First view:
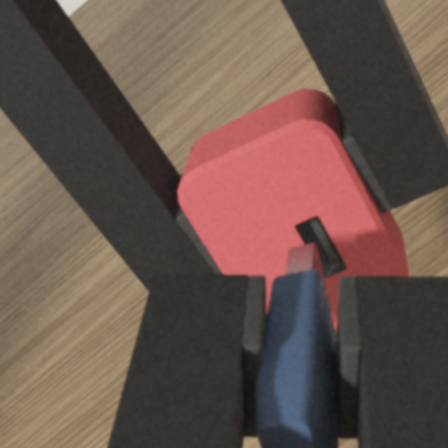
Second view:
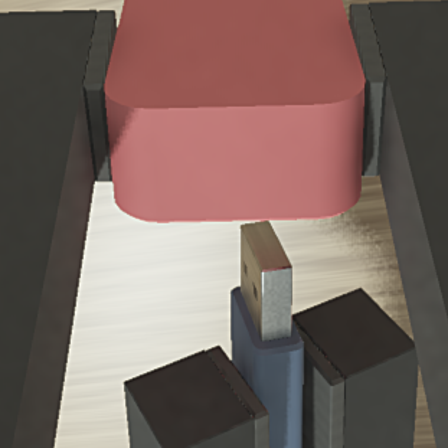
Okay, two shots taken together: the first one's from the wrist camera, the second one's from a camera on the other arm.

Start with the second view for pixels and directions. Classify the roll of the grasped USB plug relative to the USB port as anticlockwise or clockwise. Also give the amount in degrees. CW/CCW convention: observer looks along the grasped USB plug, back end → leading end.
clockwise, 13°

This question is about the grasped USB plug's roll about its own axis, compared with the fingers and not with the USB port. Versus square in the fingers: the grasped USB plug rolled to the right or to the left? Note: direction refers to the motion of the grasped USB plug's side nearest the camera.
left

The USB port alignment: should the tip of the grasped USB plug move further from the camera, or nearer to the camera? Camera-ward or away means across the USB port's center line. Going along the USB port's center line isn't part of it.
further

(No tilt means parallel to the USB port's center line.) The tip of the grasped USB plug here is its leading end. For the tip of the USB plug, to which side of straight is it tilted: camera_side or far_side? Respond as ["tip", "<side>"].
["tip", "far_side"]

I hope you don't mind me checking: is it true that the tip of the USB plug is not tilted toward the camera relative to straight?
Yes
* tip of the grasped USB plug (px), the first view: (310, 277)
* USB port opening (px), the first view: (321, 247)
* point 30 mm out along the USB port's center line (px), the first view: (321, 345)
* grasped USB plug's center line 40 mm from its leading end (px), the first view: (296, 435)
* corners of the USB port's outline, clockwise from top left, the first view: (293, 225), (318, 214), (348, 269), (324, 279)
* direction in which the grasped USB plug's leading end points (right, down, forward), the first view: [0.07, -0.50, 0.87]
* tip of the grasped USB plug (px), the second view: (265, 244)
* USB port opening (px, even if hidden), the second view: (261, 126)
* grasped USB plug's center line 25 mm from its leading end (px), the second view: (265, 384)
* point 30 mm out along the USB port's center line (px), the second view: (263, 299)
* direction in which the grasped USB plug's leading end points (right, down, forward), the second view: [-0.02, -0.93, -0.36]
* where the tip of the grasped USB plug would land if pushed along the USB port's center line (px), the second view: (264, 142)
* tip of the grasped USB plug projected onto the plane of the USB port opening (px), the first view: (311, 228)

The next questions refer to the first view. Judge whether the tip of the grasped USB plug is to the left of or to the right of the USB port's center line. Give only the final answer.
left

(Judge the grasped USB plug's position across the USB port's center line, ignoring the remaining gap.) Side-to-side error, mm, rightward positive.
-1.8 mm

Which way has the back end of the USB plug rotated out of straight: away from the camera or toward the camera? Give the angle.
Toward the camera, 2°

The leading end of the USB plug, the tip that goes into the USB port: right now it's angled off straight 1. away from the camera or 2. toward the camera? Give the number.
1
